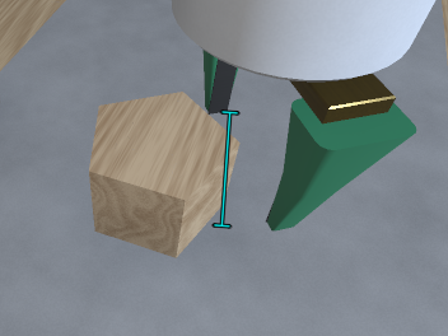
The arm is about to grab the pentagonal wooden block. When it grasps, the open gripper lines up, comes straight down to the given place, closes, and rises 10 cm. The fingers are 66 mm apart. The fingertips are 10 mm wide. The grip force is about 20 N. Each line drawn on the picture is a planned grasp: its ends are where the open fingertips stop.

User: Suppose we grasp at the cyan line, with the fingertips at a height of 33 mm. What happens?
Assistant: It slips out as the fingers close.
